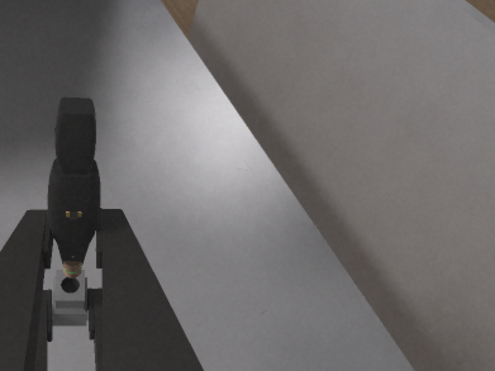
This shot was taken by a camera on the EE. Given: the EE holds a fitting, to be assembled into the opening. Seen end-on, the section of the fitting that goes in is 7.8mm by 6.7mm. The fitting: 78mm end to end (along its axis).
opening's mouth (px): x=70, y=284
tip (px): x=72, y=270
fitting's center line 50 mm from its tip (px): x=74, y=183
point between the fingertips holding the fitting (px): x=75, y=216
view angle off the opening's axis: 27°
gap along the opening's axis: 14 mm
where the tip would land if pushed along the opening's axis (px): x=72, y=288
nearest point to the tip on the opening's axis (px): x=70, y=266
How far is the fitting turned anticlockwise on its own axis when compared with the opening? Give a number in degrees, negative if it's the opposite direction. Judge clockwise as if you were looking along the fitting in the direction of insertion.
-1
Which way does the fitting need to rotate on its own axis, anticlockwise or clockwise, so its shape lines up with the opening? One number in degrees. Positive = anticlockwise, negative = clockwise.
+1
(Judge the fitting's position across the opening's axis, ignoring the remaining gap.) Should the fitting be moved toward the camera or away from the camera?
away from the camera
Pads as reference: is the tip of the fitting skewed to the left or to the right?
left
